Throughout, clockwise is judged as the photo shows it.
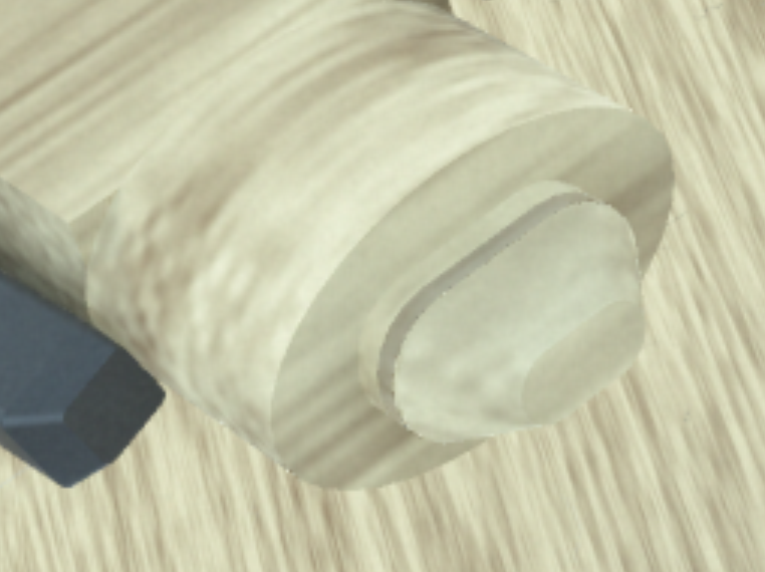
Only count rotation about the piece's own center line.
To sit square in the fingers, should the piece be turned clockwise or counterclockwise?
Counterclockwise

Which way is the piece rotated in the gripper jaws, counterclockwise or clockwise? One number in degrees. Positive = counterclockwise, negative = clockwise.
-18
